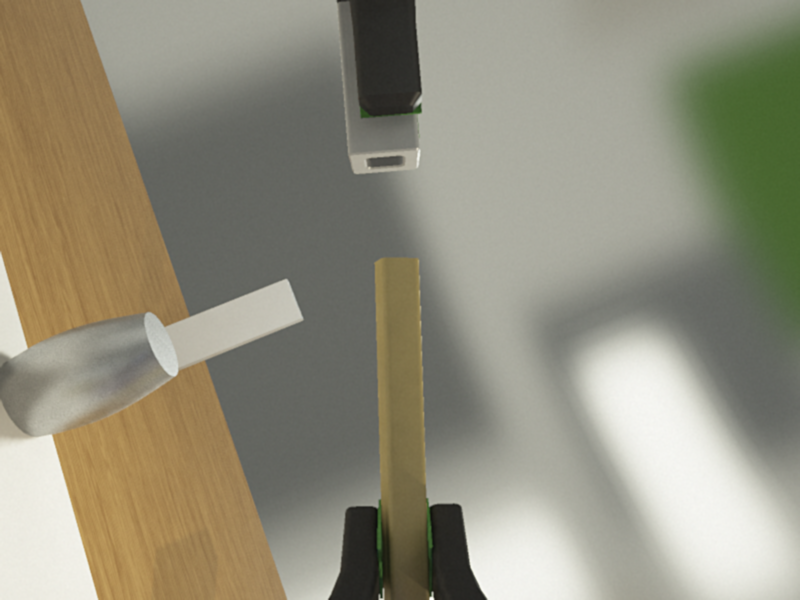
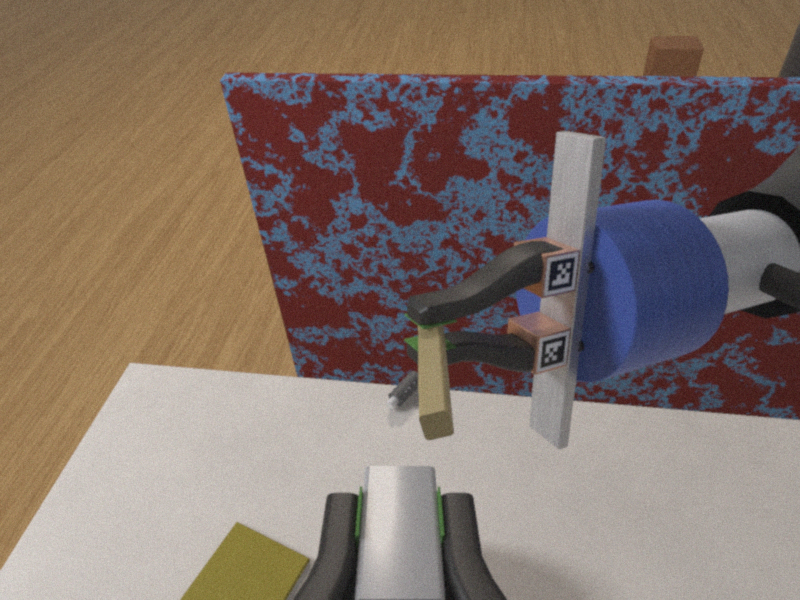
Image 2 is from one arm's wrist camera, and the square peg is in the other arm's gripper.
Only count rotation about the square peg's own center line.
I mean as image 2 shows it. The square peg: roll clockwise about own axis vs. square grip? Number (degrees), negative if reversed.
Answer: -16

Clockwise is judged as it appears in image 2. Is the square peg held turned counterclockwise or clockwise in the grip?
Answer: Counterclockwise

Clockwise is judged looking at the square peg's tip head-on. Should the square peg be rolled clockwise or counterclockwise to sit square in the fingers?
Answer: Clockwise

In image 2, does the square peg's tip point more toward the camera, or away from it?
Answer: Toward

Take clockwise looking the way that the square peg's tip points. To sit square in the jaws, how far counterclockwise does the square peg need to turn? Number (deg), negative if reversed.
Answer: 16
